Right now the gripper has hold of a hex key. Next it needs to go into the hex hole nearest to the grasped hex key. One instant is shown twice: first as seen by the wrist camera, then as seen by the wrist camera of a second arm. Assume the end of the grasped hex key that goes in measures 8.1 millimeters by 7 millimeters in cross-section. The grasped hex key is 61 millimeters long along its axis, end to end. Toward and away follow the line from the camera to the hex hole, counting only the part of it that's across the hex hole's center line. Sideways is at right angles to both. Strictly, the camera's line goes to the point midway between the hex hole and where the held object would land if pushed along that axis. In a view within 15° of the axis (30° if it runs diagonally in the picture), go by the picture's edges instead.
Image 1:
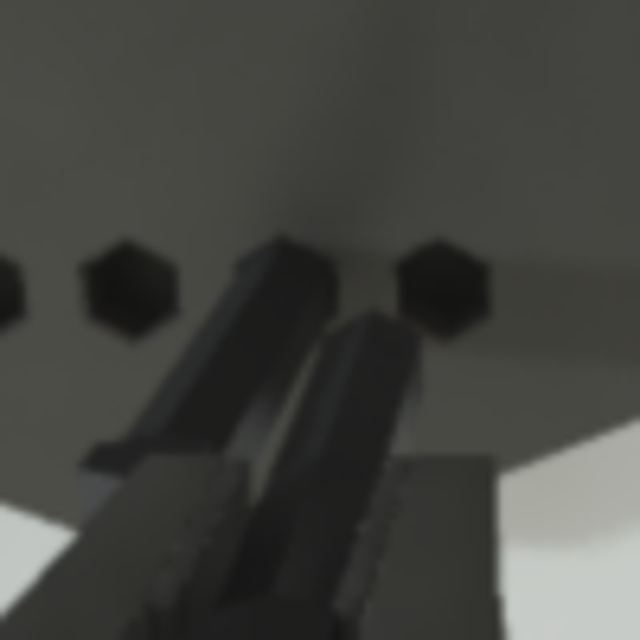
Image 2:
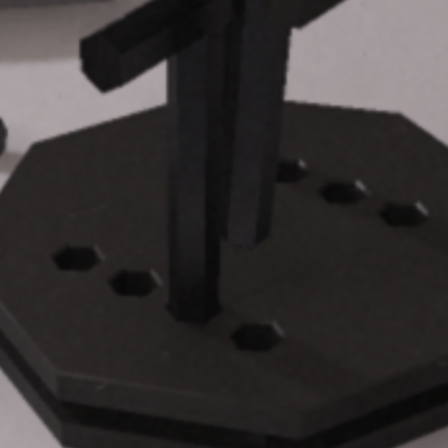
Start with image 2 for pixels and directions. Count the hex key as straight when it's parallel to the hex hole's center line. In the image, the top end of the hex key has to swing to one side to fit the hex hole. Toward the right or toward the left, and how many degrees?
Toward the left, 3°

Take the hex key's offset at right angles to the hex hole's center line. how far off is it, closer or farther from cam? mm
farther, 1.5 mm

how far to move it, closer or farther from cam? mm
closer, 1.5 mm
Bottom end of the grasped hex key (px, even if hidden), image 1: [375, 358]
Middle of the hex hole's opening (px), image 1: [441, 289]
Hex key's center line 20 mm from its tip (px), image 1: [346, 450]
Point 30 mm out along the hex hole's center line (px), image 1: [393, 419]
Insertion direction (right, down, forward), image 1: [-0.01, -0.30, 0.95]
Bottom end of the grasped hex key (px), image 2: [242, 236]
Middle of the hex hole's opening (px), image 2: [256, 335]
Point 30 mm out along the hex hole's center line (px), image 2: [264, 154]
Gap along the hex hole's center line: 16.3 mm
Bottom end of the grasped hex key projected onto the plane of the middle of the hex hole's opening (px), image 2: [239, 328]
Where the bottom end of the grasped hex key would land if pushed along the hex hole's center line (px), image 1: [402, 293]
